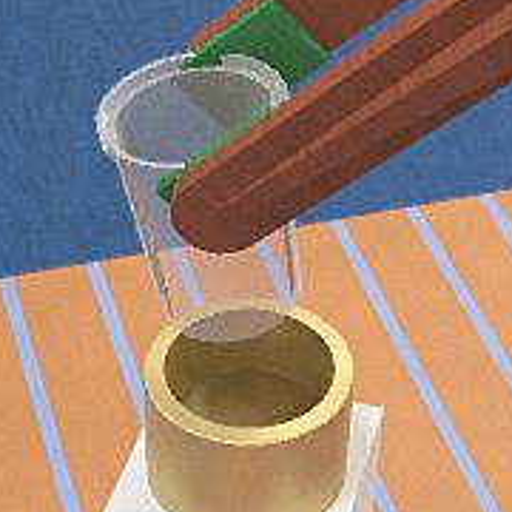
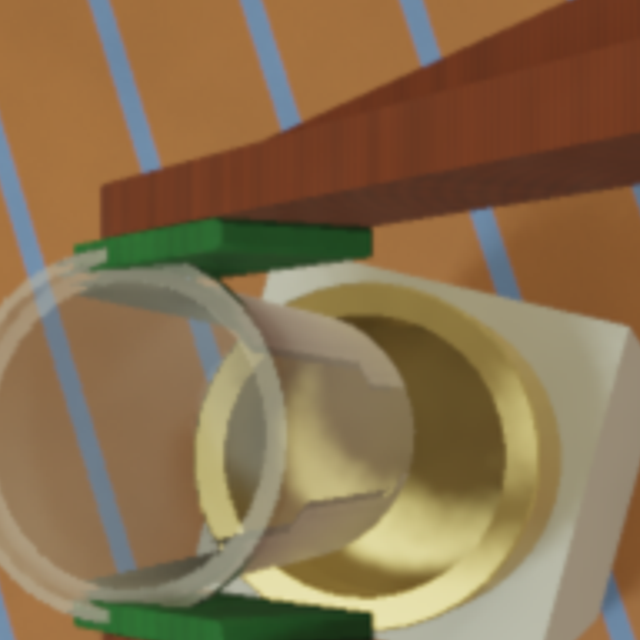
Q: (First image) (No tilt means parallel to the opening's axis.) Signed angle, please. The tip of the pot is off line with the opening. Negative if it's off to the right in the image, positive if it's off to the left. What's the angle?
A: -9°

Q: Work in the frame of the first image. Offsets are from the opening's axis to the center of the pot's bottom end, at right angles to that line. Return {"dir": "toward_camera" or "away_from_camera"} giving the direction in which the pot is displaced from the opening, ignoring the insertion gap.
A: {"dir": "away_from_camera"}

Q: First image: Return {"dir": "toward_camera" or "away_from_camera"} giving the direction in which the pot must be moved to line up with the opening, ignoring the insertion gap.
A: {"dir": "toward_camera"}

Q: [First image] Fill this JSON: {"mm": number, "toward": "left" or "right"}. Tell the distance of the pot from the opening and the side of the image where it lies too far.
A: {"mm": 3.5, "toward": "left"}
